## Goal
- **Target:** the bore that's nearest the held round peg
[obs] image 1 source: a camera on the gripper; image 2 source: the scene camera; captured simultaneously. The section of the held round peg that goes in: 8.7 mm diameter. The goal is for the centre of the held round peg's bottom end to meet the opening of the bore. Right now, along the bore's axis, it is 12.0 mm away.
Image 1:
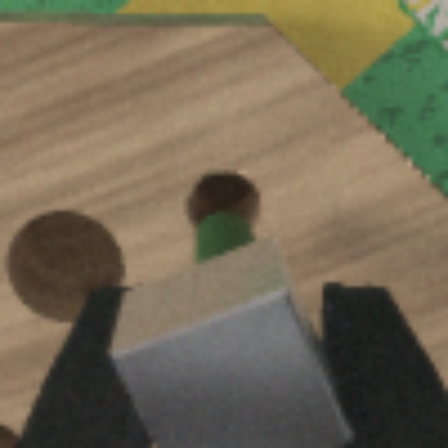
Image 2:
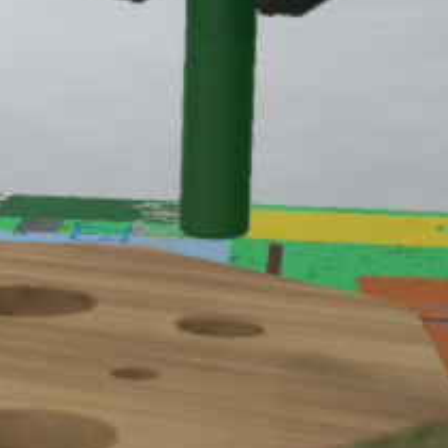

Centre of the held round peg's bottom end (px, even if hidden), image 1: (224, 239)
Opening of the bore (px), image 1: (225, 206)
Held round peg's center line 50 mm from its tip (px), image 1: (231, 371)
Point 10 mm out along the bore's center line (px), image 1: (226, 222)
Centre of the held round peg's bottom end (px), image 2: (213, 234)
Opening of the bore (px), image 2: (223, 325)
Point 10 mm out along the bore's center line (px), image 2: (225, 248)
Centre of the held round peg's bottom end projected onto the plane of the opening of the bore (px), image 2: (210, 327)
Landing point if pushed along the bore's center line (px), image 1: (223, 218)

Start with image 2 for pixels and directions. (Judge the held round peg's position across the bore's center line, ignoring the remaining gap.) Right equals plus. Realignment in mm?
1.6 mm

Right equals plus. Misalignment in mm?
-1.6 mm

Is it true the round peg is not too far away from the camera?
Yes

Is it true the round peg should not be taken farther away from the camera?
No
